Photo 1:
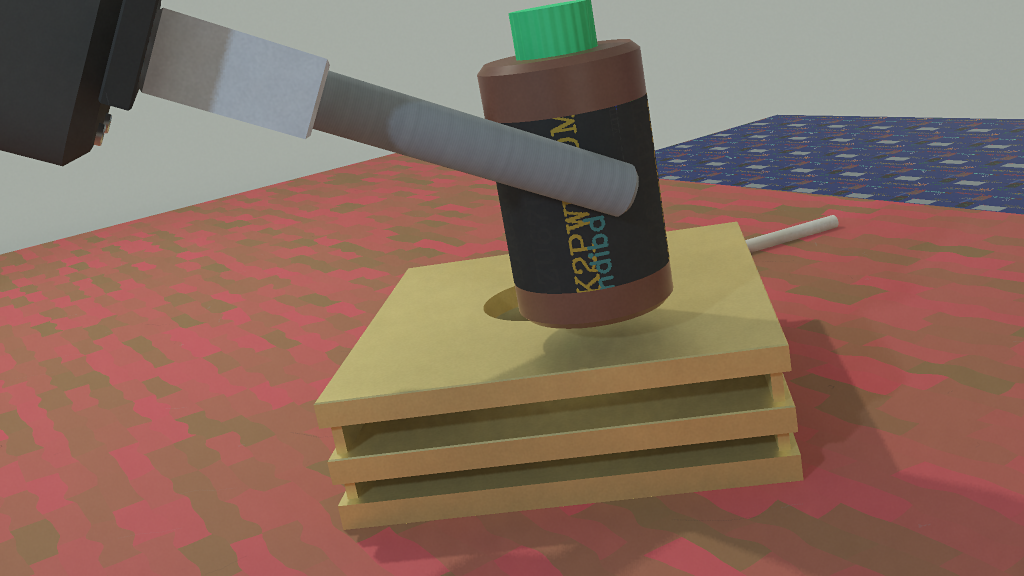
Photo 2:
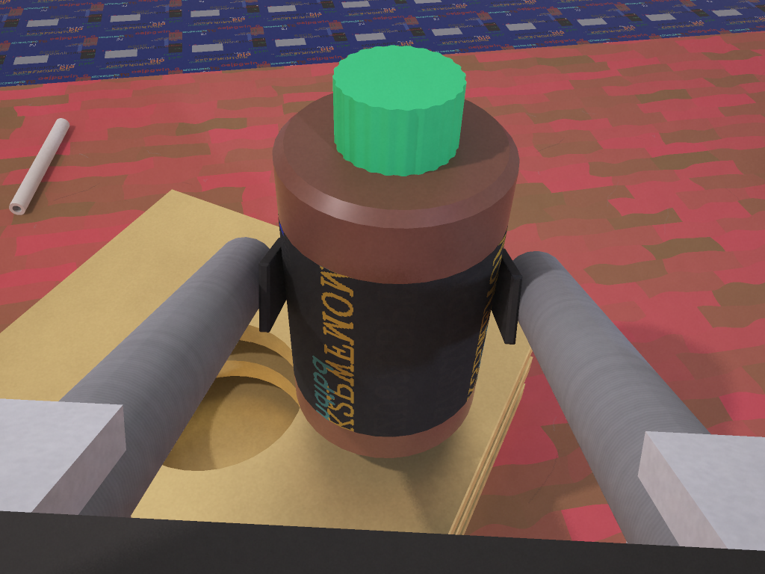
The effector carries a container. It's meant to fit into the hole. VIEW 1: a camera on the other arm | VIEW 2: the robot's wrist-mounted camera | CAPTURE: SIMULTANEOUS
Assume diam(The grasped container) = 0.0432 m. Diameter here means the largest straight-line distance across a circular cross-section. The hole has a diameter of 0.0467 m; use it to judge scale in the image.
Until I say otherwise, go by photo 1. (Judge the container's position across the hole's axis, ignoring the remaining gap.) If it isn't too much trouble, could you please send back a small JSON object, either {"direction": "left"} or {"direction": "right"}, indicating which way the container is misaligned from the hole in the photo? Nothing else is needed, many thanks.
{"direction": "right"}
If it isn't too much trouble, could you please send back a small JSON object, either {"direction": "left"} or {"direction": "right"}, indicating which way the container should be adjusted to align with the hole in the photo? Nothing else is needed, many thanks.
{"direction": "left"}
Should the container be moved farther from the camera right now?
Yes
